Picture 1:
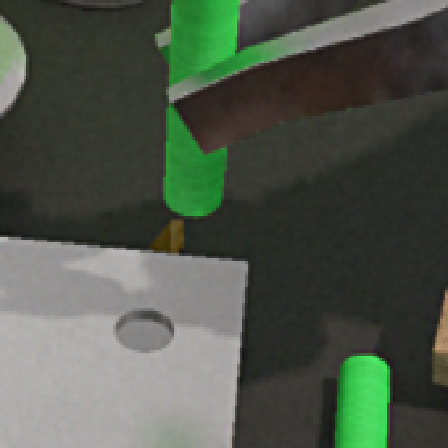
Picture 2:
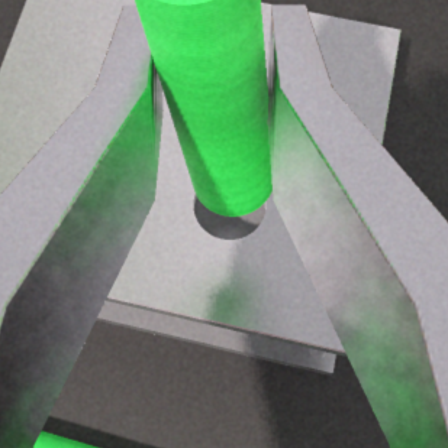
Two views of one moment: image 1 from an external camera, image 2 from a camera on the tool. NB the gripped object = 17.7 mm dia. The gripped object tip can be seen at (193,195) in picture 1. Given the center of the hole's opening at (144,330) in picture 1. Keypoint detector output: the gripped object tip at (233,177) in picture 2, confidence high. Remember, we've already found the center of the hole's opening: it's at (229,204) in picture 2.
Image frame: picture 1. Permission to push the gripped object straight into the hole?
Not yet. Tilt the gripped object's upper end 5.0 degrees to the far side, pivoting on its tip. Shift the gripped object 13 mm left and 3 mm to the near side. Then slide it straight in.
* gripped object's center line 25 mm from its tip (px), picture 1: (197,135)
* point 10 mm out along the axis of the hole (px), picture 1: (145,309)
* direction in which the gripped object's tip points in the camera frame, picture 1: [-0.01, 0.60, 0.80]
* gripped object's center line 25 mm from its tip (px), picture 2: (224,128)
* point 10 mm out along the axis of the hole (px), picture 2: (229,192)
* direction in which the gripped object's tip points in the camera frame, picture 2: [0.08, 0.46, 0.89]
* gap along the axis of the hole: 58 mm
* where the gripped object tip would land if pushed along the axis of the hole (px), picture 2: (230,251)
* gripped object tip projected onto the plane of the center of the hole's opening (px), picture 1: (183,327)
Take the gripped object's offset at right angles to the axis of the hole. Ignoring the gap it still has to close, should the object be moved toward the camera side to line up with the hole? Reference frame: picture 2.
No
